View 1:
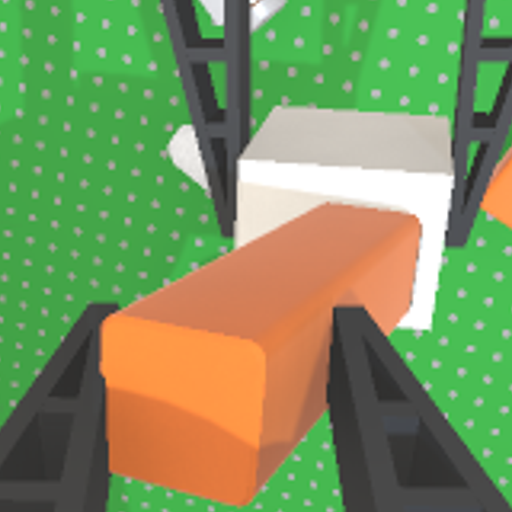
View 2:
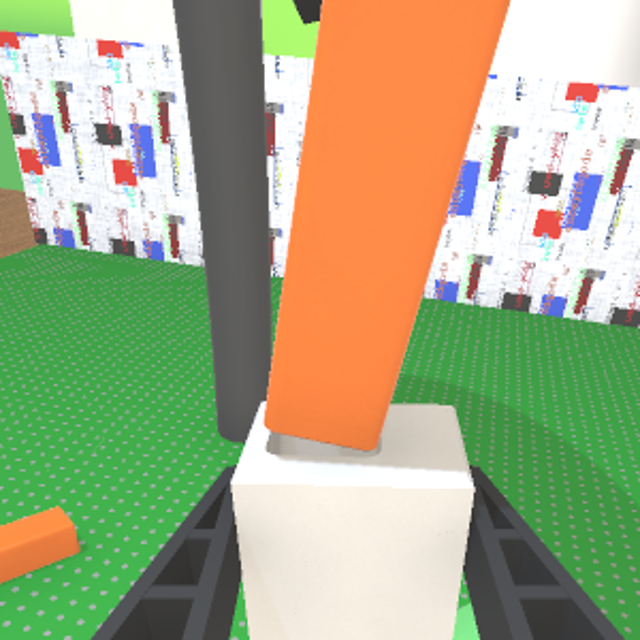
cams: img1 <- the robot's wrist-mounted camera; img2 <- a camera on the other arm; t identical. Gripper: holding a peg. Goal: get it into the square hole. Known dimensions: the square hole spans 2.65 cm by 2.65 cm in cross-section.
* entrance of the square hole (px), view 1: (363,263)
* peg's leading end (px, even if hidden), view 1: (363,259)
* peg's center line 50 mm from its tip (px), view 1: (299,311)
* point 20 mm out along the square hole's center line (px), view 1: (358,294)
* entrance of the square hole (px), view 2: (325,429)
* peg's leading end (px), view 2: (324,412)
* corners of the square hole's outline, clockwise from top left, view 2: (278,405), (380,407), (380,457), (262,454)
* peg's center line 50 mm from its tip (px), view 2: (374,178)
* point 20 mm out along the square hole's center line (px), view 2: (324,349)
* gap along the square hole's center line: 0.0061 m
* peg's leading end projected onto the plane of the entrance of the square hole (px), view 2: (324,435)
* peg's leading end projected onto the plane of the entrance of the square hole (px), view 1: (364,250)
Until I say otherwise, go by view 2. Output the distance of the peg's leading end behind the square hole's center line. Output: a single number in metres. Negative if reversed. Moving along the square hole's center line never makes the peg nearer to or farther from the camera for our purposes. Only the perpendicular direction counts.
-0.0033
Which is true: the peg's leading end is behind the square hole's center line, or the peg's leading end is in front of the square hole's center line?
in front
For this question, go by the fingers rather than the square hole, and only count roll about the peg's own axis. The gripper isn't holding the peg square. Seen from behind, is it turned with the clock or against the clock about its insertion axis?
It's turned with the clock.
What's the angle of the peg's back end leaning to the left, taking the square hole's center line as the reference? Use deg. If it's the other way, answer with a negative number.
-11
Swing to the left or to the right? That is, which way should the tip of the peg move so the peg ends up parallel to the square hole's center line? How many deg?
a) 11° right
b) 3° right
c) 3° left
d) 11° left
a
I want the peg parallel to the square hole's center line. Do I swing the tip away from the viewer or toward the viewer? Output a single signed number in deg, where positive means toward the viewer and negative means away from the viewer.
8
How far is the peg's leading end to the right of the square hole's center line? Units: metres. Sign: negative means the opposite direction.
-0.0003
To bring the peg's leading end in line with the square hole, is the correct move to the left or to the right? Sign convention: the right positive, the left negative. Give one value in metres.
0.0003
